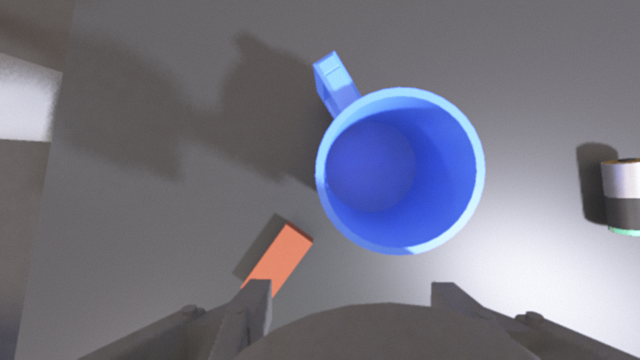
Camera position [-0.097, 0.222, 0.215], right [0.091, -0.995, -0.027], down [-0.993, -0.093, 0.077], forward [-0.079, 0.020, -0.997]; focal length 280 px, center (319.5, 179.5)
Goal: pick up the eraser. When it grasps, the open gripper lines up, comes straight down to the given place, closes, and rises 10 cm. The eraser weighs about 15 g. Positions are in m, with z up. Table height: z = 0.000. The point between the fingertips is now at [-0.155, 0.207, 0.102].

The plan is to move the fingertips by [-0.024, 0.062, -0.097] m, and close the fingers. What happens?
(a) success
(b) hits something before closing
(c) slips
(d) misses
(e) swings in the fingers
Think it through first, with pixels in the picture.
Open fingertips: [215, 257] and [299, 259]
Their height above the table: 0.004 m
Way in: a finger hits the eraser at [306, 251].
Answer: b

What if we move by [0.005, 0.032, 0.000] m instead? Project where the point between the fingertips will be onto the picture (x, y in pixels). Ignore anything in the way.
[274, 282]

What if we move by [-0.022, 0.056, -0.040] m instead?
[243, 293]

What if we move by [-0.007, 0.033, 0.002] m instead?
[270, 312]
